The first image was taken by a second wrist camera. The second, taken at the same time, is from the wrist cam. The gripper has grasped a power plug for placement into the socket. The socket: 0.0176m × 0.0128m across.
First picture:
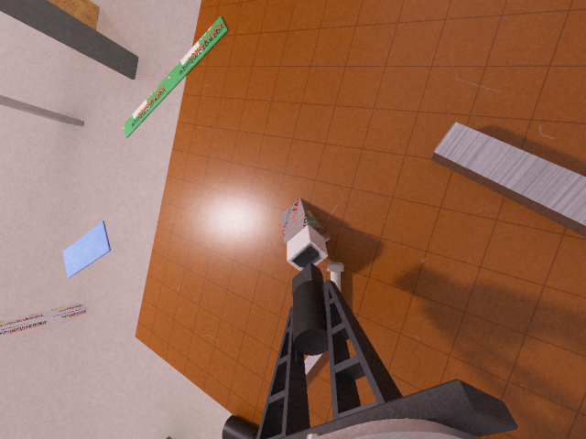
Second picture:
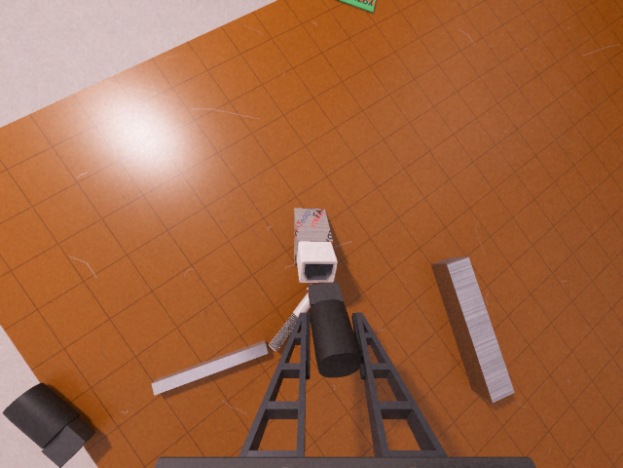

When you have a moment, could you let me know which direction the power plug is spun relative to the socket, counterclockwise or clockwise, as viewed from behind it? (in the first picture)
Counterclockwise
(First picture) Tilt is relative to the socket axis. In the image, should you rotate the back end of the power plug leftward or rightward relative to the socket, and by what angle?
Rightward, 2°
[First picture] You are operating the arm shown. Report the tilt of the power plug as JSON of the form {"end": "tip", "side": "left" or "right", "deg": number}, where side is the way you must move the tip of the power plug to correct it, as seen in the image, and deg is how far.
{"end": "tip", "side": "left", "deg": 2}
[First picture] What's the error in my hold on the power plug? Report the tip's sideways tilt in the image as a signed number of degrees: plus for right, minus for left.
2°
